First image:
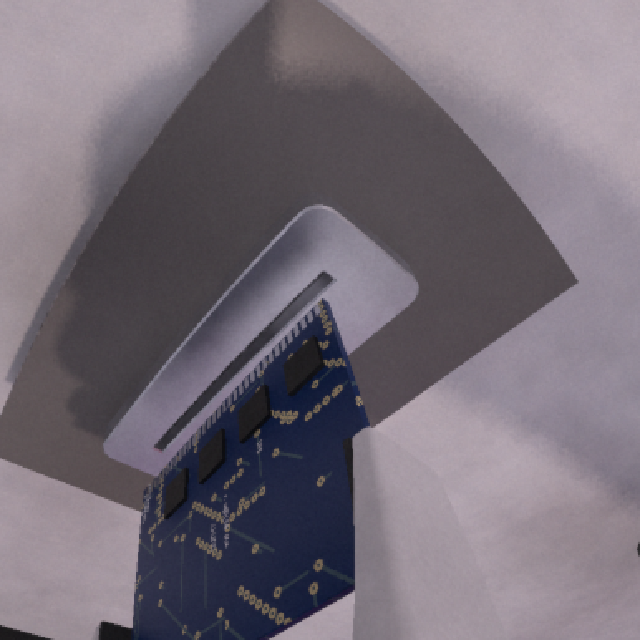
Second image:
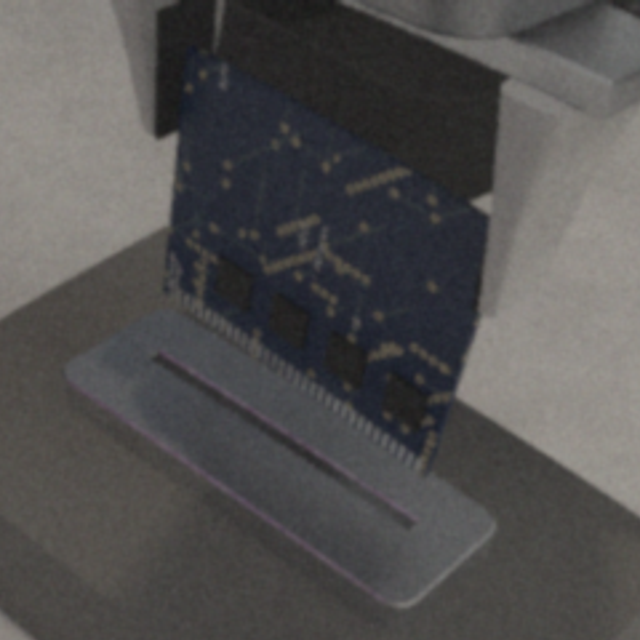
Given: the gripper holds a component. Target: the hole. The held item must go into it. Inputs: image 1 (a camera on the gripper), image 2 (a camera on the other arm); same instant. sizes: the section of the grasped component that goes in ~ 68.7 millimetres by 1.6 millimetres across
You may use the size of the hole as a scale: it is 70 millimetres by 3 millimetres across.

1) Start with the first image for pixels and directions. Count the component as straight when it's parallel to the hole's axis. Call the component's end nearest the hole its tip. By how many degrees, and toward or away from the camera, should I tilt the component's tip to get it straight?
4 degrees, toward the camera.
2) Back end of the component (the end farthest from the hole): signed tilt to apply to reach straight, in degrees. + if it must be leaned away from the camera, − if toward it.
4°
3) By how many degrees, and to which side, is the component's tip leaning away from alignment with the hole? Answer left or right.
2 degrees, left
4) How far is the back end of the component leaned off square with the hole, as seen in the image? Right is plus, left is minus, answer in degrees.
2°
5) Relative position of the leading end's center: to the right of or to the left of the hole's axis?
Left
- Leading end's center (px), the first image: [221, 408]
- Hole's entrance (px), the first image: [229, 374]
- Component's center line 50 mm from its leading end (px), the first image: [225, 610]
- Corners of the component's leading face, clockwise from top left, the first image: [317, 302], [323, 306], [151, 489], [146, 487]
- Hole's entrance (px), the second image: [276, 432]
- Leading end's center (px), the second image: [289, 377]
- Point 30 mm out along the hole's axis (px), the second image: [287, 316]
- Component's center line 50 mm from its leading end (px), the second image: [330, 168]
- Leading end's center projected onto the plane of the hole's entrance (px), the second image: [284, 428]
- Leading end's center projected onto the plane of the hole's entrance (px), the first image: [222, 369]
